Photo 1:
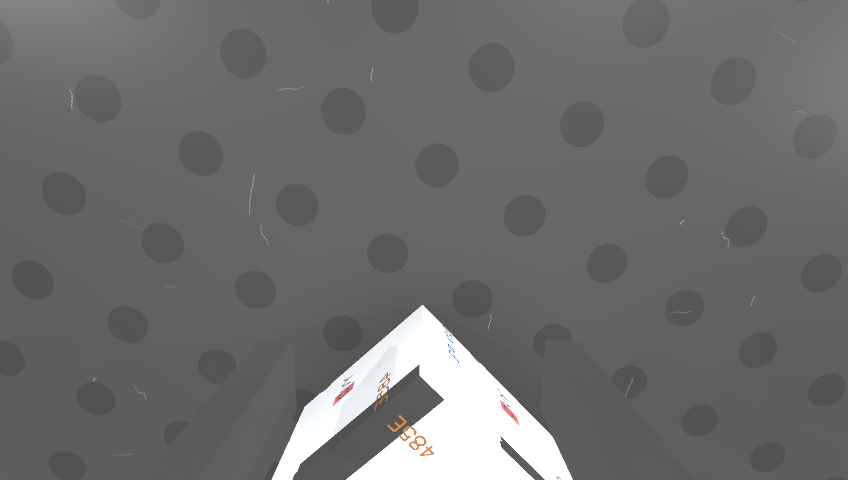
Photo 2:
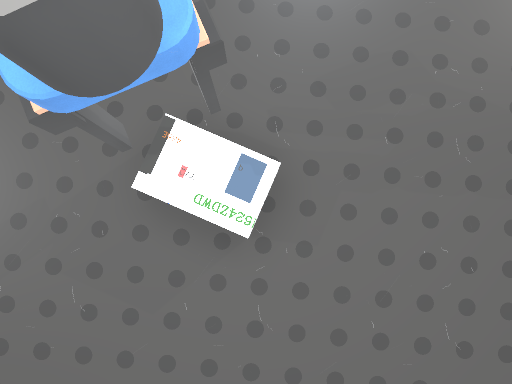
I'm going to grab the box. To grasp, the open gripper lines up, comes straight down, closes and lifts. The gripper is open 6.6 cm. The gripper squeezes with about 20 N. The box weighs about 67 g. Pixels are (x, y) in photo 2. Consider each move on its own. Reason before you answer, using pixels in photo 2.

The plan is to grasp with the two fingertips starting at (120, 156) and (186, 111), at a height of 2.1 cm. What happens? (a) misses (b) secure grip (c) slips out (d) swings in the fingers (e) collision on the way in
Way in: clear.
The fingers overlap it by 2.3 cm from their tips.
They meet a corner or a slope.
That's too steep for friction to hold.
Answer: c

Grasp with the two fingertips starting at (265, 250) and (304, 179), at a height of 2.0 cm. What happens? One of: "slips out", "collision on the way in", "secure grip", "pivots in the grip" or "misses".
Way in: clear.
Between the pads: nothing. They close 0.7 cm to the side of it.
Answer: misses
